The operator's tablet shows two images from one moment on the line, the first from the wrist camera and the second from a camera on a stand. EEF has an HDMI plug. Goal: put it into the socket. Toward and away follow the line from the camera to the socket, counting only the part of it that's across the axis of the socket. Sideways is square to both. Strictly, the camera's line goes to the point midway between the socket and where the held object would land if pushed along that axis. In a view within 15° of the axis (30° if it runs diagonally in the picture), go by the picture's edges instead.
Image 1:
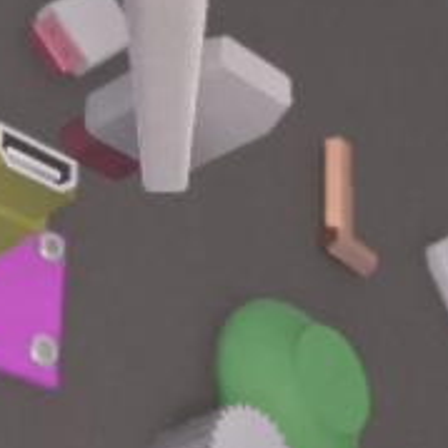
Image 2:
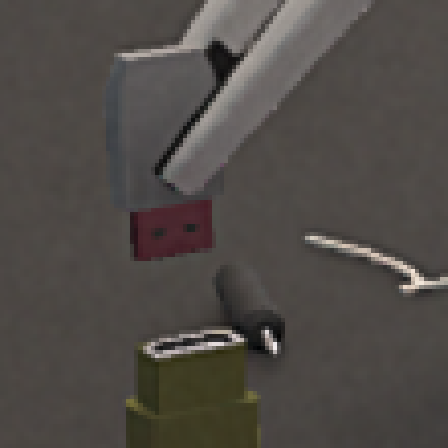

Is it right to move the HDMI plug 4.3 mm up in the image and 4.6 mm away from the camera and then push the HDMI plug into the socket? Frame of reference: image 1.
Not yet. Tilt the HDMI plug's tail end 3 degrees up in the image and 3 degrees away from the camera, pivoting on its tip. Then make that move, and slide it straight in.
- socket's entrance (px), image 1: (36, 161)
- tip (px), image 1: (92, 158)
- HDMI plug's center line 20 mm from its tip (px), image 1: (183, 110)
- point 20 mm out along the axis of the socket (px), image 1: (118, 109)
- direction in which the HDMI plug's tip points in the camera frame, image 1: [-0.70, 0.37, 0.61]
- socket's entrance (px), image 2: (190, 343)
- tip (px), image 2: (170, 253)
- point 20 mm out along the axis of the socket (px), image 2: (188, 228)
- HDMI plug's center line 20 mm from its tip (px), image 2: (163, 136)
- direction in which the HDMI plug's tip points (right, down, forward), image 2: [0.07, 0.98, 0.19]
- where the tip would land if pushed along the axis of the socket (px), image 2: (172, 332)
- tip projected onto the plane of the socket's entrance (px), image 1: (34, 193)
